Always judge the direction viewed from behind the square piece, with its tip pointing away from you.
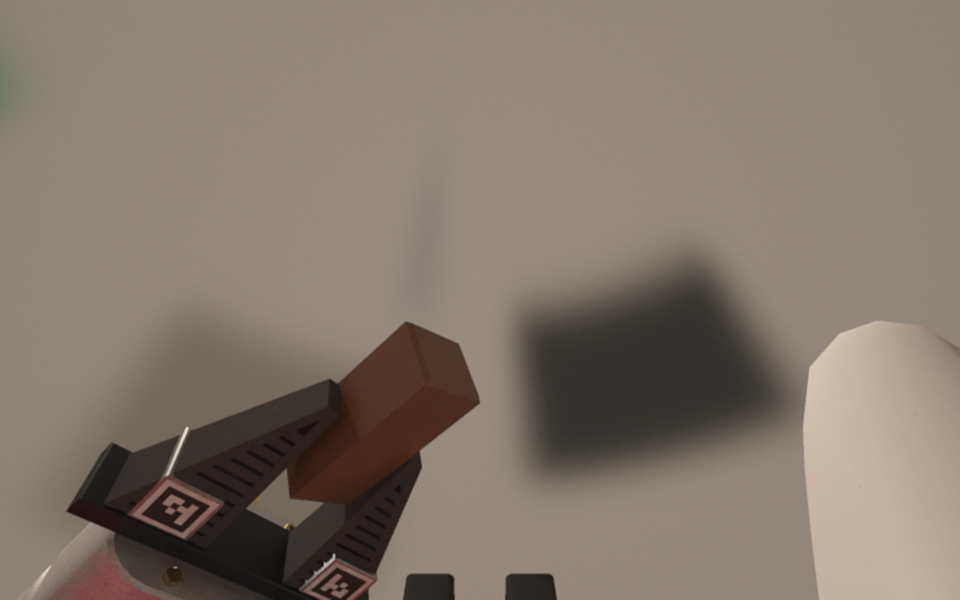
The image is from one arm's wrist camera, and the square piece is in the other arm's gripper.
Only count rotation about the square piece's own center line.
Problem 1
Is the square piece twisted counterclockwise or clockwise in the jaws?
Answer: clockwise
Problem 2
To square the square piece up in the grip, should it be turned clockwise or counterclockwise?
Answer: counterclockwise
